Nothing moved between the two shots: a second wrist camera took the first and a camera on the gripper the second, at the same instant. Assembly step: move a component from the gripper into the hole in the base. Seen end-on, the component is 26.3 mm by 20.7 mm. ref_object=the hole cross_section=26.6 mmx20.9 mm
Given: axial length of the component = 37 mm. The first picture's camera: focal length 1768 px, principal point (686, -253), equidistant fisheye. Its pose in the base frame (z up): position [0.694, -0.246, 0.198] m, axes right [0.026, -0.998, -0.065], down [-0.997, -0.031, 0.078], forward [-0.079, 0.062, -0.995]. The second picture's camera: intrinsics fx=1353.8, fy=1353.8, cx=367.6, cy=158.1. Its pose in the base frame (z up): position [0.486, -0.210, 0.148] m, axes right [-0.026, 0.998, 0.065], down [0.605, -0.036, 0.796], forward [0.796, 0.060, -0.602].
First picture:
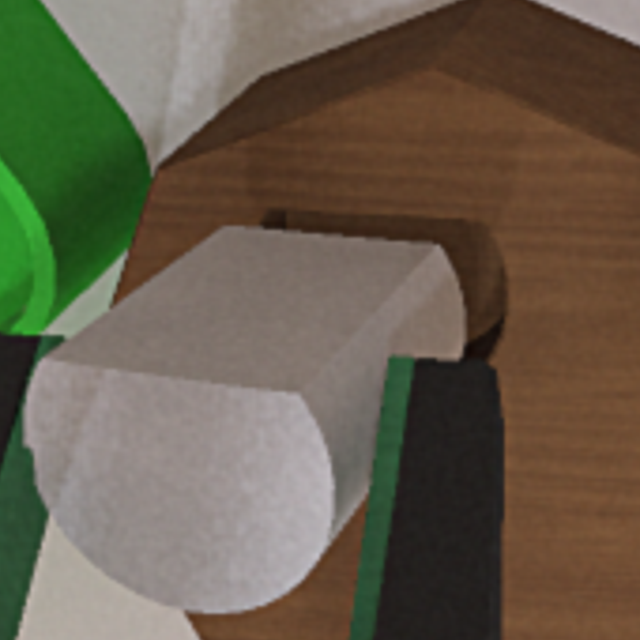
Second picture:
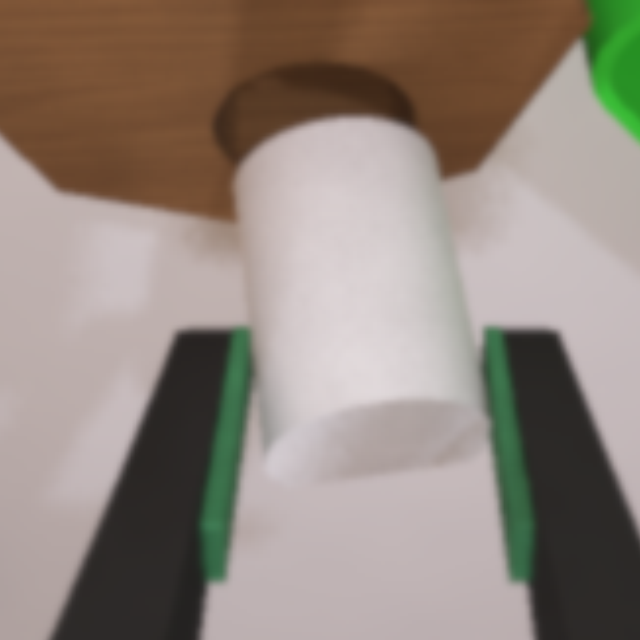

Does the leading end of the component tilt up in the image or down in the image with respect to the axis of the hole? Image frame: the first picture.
down
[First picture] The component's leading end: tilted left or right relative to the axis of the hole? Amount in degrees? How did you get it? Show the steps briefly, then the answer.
Leading end at (333, 308)
30 mm back along its center line: (210, 429)
If it were straight, that would be at (240, 446)
The difference has a component of 29.2 px left
At about 11.81 px/mm, that's 29.2 / 11.81 = 2.5 mm
Its tail end leans asin(2.5 / 30) = 5° that way, so its leading end points right
So: 5 degrees right
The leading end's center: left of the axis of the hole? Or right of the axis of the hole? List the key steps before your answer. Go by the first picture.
Leading end at (333, 308), hole at (375, 287)
Gap along the axis ≈ 7.8 mm
Pushed straight in, it lands at (352, 279)
Its miss has a component of 22.4 px left
Scale that way ≈ 9.73 px/mm
Offset = 22.4 / 9.73 = 2.3 mm
So: left
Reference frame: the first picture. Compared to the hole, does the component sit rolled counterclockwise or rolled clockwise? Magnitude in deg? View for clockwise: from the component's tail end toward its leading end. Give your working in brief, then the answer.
Across its leading end, its midline runs from (207, 295) to (464, 321)
Matched to the hole, that would run from (207, 295) to (464, 321)
So it's rolled about 0°
So: 0 degrees
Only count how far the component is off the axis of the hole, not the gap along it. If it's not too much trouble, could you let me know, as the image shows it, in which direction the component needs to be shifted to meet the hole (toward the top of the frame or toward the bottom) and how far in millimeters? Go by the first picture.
Toward the bottom of the frame, 0.7 mm
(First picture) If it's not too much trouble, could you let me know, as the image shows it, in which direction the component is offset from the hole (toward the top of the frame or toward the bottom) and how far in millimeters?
Toward the top of the frame, 0.7 mm
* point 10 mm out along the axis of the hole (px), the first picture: (351, 325)
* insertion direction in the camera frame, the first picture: [0.06, -0.08, 0.99]
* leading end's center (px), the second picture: (335, 179)
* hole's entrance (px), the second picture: (315, 130)
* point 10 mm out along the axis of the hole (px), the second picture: (318, 191)
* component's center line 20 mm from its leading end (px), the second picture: (358, 315)
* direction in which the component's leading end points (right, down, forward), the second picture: [-0.15, -0.81, 0.56]
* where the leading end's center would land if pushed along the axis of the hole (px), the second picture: (333, 132)
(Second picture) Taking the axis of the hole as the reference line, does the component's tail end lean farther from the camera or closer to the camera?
farther
